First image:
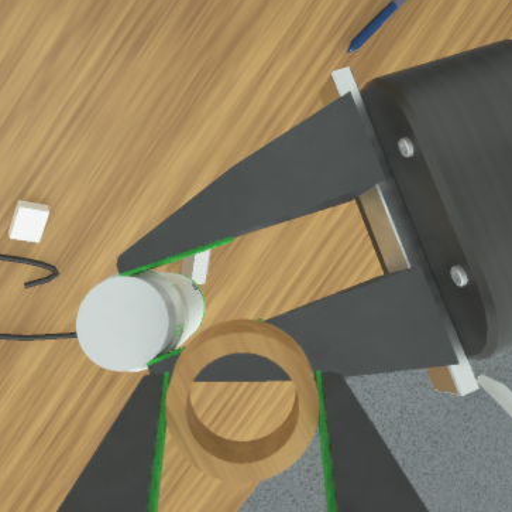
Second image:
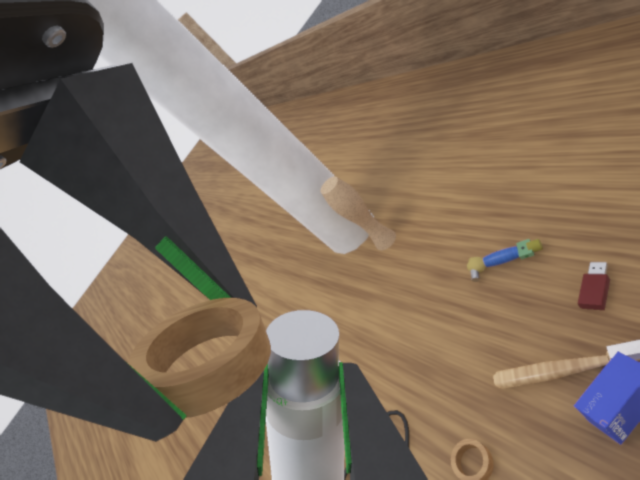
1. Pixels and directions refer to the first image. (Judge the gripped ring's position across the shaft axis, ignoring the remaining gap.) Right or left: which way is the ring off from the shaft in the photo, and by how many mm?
Right, 28 mm
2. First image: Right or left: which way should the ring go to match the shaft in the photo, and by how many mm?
Left, 28 mm
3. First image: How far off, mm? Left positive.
-28 mm
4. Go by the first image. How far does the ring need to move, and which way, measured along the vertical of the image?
13 mm toward the top
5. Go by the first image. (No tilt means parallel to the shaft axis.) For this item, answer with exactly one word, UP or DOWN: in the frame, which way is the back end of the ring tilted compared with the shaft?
DOWN
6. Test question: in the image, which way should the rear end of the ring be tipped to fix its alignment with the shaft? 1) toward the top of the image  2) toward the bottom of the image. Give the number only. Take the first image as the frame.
1
